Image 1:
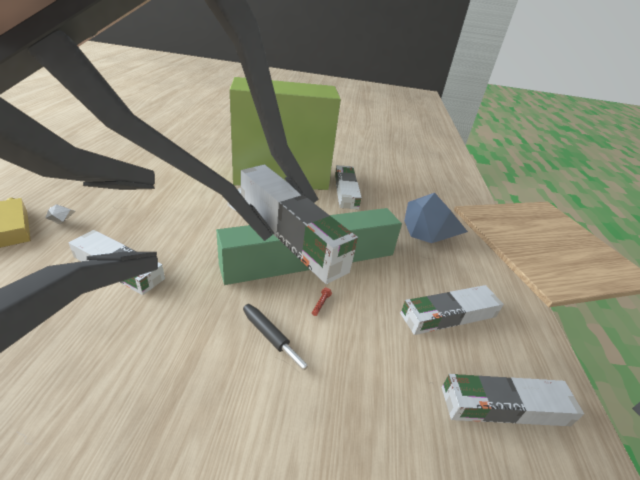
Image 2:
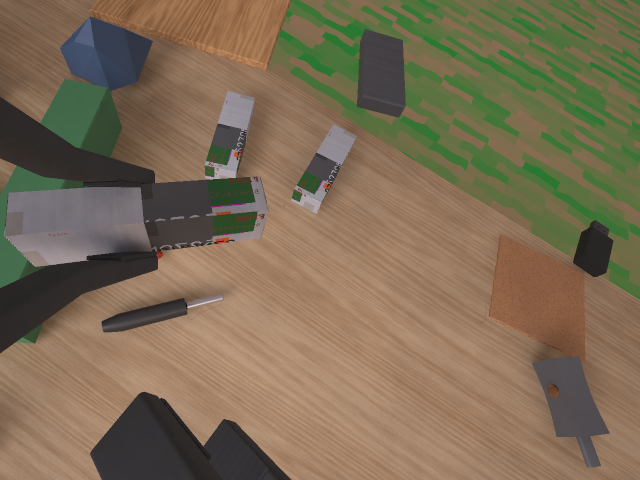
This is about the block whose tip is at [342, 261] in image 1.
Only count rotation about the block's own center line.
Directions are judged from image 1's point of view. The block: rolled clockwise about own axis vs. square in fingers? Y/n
yes
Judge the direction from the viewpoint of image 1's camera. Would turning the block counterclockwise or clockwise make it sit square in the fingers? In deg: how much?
30.7° counterclockwise
